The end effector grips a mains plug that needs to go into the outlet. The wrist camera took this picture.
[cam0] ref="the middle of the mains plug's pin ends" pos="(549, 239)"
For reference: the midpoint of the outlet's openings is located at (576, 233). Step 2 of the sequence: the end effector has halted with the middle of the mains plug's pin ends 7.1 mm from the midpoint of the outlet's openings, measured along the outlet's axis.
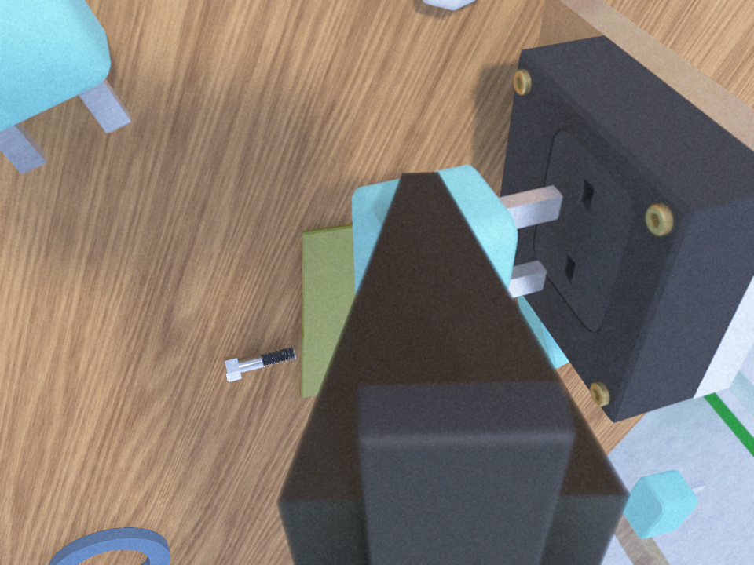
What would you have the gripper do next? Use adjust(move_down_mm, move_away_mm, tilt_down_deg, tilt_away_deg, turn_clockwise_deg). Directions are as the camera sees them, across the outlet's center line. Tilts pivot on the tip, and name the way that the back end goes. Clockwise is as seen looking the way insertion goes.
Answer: adjust(0.1, -0.1, 0, 0, 0)
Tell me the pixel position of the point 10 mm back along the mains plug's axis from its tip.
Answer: (510, 249)
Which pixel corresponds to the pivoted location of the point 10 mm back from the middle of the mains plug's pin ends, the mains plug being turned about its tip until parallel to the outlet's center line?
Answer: (510, 249)
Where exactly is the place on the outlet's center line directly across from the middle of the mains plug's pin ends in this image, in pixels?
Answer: (549, 240)
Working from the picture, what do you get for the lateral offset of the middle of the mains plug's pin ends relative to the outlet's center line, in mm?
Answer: 0.1 mm
